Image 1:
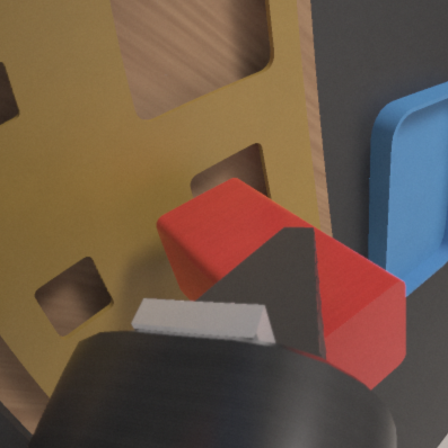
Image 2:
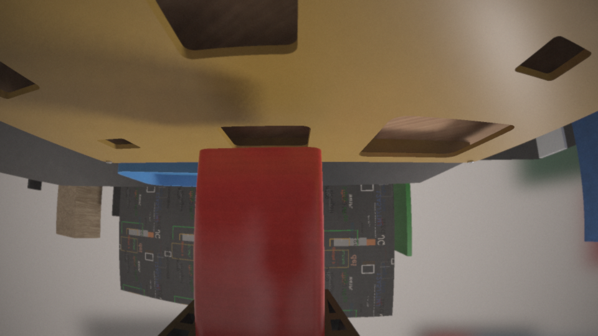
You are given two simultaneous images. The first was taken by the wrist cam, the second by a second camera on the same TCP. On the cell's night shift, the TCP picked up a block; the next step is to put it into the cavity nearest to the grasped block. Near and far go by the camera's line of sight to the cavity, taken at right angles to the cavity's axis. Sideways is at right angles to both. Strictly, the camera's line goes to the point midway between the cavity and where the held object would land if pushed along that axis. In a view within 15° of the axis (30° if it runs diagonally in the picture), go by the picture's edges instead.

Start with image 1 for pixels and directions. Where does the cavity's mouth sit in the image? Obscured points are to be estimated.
(234, 196)
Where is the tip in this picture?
(209, 236)
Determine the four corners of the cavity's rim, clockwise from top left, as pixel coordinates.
(188, 179), (260, 139), (273, 211), (210, 252)
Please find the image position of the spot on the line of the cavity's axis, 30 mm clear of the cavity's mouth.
(286, 225)
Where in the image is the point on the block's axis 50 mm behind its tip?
(302, 312)
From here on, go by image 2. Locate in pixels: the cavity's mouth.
(267, 139)
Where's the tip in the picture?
(264, 165)
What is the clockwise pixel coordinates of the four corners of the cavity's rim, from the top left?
(215, 126), (311, 125), (307, 150), (235, 150)
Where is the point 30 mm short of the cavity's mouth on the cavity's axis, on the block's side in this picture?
(265, 216)
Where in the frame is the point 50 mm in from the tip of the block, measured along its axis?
(264, 329)
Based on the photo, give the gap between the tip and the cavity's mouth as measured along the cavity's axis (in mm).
14.6 mm
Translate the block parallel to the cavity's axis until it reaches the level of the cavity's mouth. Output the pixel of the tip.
(265, 120)
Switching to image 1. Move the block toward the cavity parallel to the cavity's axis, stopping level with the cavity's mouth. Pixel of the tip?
(187, 221)
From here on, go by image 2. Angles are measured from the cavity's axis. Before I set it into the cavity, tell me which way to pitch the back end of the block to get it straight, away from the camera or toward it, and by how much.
Away from the camera by 4°
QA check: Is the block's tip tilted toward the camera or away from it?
The tip is tilted 4° away from the camera.
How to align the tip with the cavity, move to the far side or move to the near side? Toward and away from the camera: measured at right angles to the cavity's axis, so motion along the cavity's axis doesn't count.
Far side
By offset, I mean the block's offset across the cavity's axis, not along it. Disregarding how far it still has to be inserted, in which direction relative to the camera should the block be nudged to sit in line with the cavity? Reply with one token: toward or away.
away
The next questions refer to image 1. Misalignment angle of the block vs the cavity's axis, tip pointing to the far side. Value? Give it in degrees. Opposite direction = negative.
3
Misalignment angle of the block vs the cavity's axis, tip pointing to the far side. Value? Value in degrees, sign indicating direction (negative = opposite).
3
